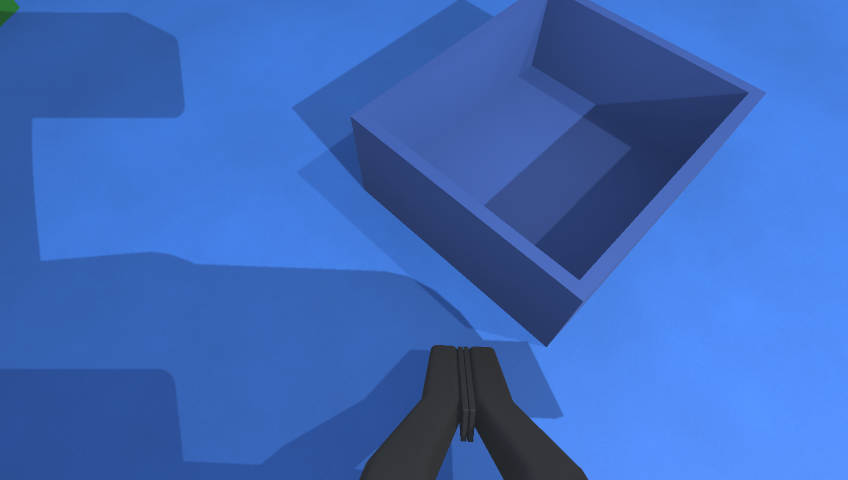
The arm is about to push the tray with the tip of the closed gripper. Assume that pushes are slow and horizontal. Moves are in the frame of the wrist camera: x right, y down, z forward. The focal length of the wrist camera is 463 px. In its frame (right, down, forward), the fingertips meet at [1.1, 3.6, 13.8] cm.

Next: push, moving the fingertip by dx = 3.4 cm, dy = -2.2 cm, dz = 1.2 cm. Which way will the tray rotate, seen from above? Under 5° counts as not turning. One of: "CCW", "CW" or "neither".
CCW
